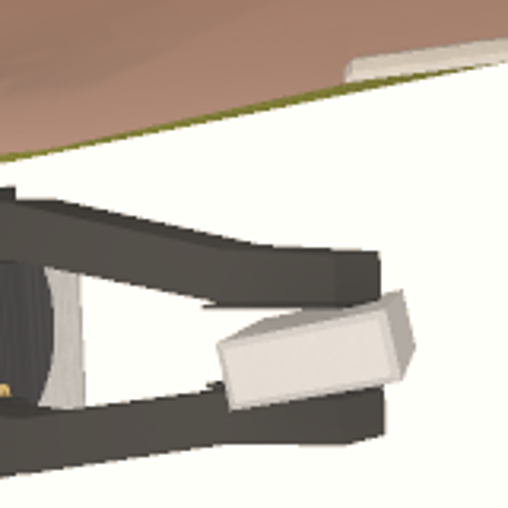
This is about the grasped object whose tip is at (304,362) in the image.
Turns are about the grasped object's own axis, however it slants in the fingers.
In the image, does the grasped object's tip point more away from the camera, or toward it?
Toward

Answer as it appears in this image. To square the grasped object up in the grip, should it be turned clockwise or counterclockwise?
Clockwise
